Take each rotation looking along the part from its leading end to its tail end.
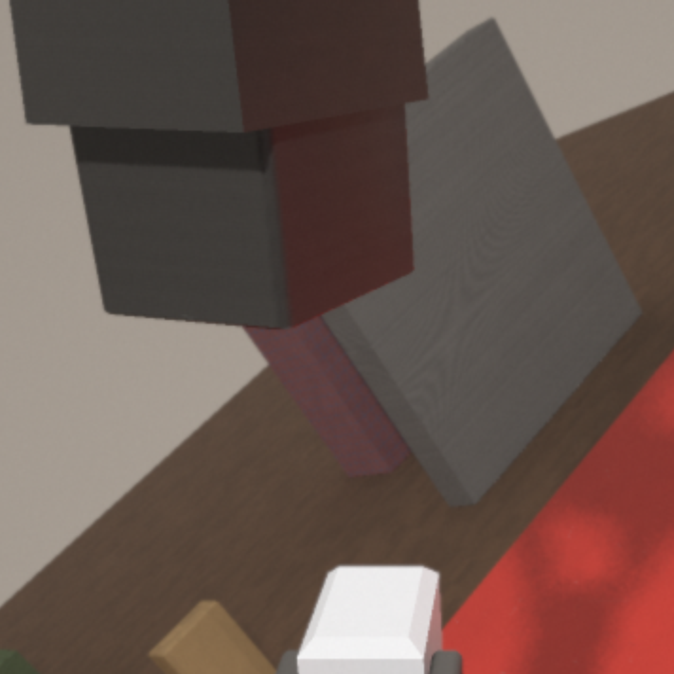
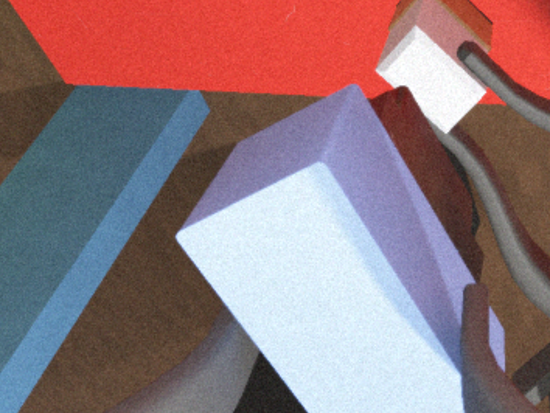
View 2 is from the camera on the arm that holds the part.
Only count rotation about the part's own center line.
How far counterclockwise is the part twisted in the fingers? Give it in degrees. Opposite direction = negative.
-27
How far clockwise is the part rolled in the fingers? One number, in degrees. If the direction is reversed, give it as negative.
27
